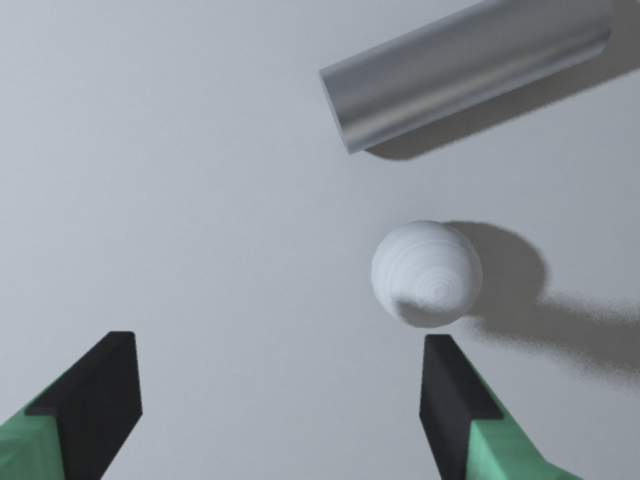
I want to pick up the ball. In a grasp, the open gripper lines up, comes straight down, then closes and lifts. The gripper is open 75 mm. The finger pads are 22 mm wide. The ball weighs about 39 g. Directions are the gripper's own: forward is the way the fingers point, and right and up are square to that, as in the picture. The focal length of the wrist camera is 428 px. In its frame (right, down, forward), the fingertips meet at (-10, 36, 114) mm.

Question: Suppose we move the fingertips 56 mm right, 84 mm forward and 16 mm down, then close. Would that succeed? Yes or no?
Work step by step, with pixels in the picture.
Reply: Open fingertips: (336, 310) and (497, 312)
Their height above the table: 29 mm
Way in: clear.
The fingers overlap it by 20 mm from their tips.
Width at the pads: 47 mm
Once gripped, the pads press on it about 20° from head-on.
Weight: about 39 g
Center of mass: (424, 273), 15 mm horizontally from the middle of where it's gripped
The pads can hold that.
Answer: Yes
